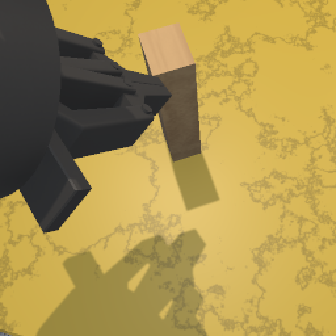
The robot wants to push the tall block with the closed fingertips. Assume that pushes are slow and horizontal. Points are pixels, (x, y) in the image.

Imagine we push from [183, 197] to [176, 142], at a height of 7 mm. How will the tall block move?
It slides, and turns clockwise by about 40° (seen from above).
